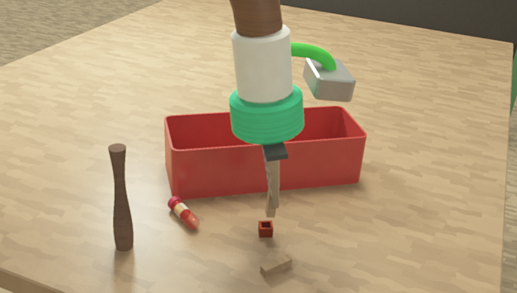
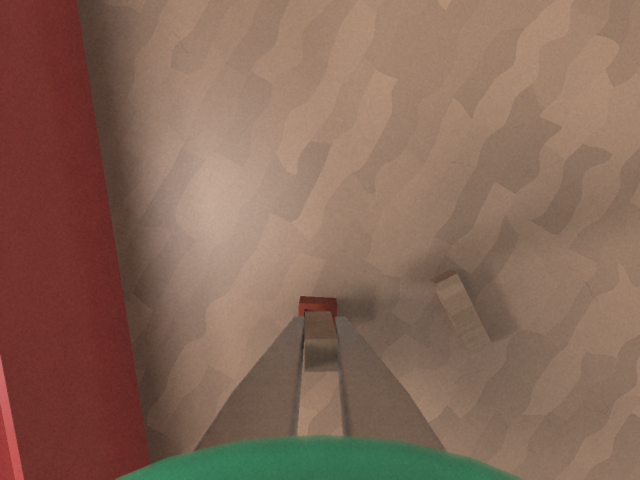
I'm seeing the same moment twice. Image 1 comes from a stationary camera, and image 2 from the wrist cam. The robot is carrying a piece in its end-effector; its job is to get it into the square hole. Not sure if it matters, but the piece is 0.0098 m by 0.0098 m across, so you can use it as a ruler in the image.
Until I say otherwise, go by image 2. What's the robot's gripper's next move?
Swing the piece's back end 2 degrees away from the camera, pivoting on its leading end. Roll it 3 degrees clockwise, as seen from its back end. Shift the piece 4 mm away from the camera. Then push it straight in.
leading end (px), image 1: x=270, y=214
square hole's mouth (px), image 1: x=266, y=224
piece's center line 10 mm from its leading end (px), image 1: x=271, y=207
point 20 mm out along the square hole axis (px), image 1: x=267, y=210
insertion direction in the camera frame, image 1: [-0.06, 0.87, 0.48]
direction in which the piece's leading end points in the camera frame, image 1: [-0.10, 0.86, 0.51]
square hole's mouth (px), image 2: x=317, y=322
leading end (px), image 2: x=317, y=324
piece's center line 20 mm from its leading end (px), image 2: x=319, y=339
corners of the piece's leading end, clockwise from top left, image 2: x=304, y=311, x=330, y=311, x=330, y=336, x=304, y=336
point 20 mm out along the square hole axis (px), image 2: x=316, y=339
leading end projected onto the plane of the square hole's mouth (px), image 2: x=317, y=314
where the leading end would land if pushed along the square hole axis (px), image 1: x=269, y=224
